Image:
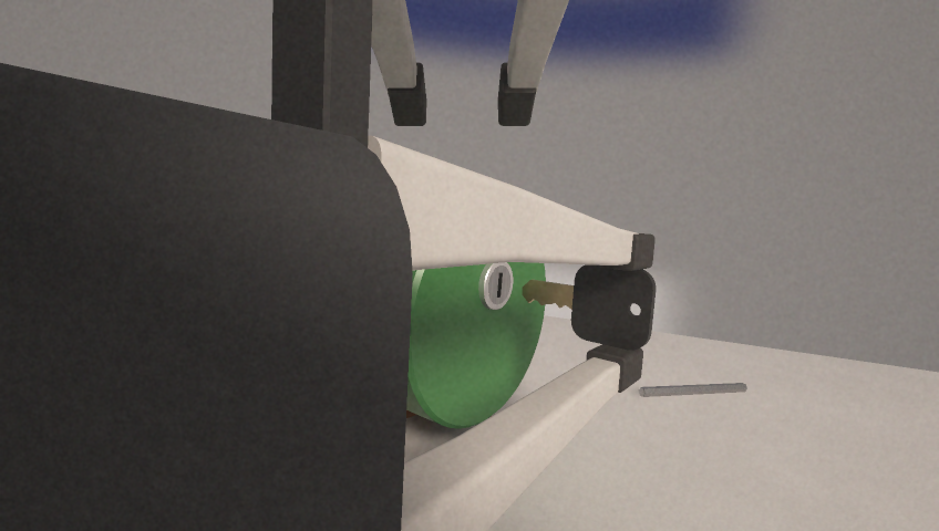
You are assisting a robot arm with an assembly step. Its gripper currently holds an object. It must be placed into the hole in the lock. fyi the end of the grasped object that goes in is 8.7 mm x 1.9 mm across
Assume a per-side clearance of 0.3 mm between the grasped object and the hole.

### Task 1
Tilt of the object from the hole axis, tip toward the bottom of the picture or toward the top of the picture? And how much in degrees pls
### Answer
0°
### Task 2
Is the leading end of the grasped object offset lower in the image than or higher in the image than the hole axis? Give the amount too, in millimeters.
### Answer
lower, 1 mm
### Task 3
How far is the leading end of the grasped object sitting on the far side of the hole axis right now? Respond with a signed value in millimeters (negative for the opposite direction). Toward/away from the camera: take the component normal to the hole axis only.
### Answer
-1
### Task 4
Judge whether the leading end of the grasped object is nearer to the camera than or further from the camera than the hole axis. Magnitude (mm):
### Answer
nearer, 1 mm
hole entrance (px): [499, 284]
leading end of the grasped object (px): [523, 290]
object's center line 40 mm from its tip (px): [636, 309]
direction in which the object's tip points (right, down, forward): [-0.78, -0.11, 0.61]
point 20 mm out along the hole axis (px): [547, 292]
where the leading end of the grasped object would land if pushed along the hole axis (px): [498, 286]
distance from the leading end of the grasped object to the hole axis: 1 mm
